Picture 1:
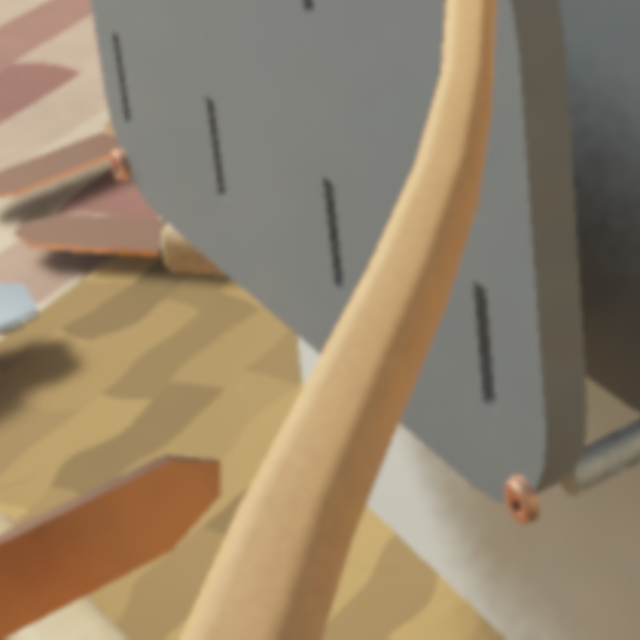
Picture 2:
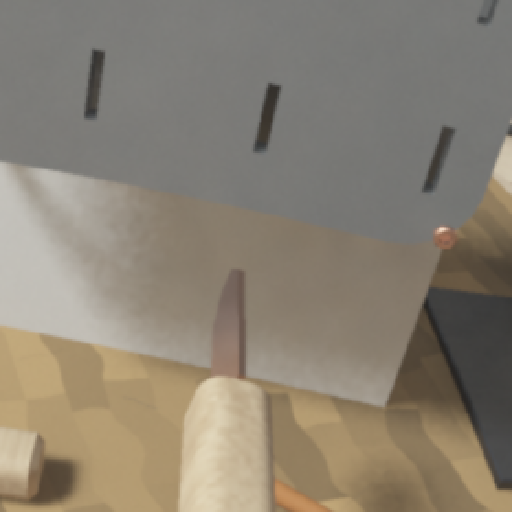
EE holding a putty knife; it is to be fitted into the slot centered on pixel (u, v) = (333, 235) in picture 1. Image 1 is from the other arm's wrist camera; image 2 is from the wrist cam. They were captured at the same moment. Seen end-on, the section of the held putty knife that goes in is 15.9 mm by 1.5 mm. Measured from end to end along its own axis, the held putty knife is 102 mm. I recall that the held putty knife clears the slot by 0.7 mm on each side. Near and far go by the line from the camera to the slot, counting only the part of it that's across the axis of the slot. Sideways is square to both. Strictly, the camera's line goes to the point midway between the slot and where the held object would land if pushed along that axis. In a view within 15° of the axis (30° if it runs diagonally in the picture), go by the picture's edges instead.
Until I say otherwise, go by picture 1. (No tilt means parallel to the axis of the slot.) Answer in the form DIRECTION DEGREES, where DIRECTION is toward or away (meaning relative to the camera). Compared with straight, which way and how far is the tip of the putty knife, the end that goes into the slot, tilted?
away 7
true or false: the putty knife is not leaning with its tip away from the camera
false
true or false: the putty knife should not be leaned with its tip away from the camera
true
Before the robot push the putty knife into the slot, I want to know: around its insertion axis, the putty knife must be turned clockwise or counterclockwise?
Counterclockwise
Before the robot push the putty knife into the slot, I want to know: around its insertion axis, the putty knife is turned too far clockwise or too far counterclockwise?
Too far clockwise
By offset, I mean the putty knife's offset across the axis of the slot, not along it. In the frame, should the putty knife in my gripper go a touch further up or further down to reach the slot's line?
up
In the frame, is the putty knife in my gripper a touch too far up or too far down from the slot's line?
down
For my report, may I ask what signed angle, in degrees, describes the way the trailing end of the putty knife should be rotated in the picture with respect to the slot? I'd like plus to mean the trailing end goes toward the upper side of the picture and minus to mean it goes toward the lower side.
+2°
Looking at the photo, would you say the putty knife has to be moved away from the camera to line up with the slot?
No
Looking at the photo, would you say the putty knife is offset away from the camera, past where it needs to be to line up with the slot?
Yes
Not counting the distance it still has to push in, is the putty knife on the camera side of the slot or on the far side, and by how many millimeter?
On the far side, 16.7 mm.
